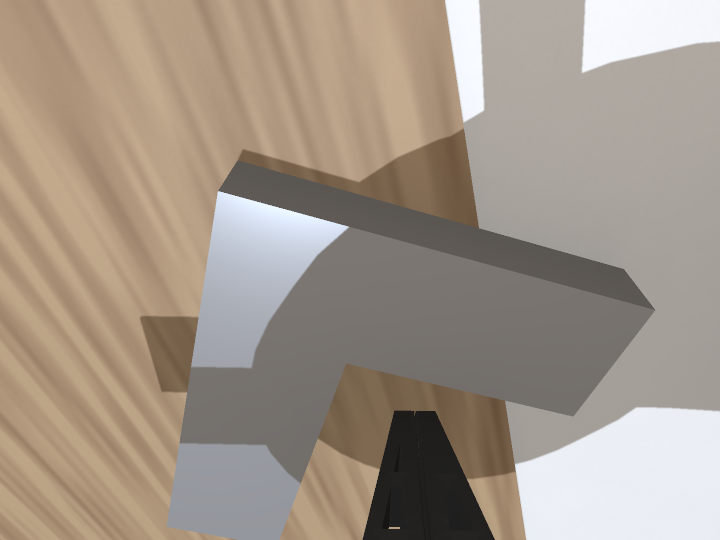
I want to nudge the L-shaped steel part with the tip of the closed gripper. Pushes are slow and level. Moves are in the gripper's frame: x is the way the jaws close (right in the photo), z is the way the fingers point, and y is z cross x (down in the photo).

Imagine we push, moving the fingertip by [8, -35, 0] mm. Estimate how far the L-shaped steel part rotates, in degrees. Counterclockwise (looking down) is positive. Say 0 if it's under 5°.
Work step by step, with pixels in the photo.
The push goes from [413, 423] to [470, 295].
In the photo, it goes mostly up.
The center of mass is at [330, 367]. Projected to the push's height, it's at [329, 371].
The push's line passes right of the center of mass.
Pushing up, right of the center of mass, turns it counterclockwise.
Answer: 20
